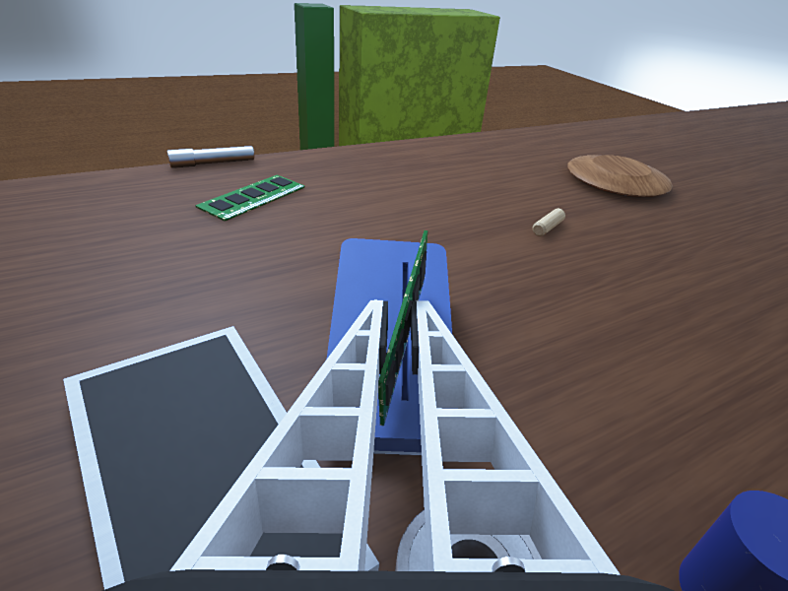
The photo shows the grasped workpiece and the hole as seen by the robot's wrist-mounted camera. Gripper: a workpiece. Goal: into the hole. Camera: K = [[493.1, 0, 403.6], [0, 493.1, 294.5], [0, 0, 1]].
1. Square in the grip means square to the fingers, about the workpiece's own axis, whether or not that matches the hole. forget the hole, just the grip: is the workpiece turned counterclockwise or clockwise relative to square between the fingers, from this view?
clockwise
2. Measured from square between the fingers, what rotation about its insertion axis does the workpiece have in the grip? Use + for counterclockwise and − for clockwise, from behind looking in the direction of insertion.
-12.6°
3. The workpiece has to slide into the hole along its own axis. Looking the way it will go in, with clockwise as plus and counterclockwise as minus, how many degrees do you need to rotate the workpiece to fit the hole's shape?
-12.6°
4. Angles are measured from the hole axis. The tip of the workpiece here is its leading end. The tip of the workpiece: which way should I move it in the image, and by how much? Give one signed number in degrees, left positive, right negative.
3.8°
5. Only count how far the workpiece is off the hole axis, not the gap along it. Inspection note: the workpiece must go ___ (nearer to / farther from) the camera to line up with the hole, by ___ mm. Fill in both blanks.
Farther from, 15 mm
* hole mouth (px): (405, 323)
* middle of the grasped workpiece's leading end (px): (404, 344)
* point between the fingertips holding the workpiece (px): (399, 313)
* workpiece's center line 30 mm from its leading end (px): (406, 295)
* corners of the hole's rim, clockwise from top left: (403, 263), (408, 263), (408, 398), (402, 398)
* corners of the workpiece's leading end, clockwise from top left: (420, 281), (423, 282), (385, 422), (380, 421)
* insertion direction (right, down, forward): [-0.08, 0.66, 0.75]
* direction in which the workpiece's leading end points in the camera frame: [-0.02, 0.66, 0.75]
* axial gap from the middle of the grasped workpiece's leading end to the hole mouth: 5 mm
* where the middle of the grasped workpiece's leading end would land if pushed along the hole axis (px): (403, 351)
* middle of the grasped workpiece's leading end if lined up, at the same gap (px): (406, 316)
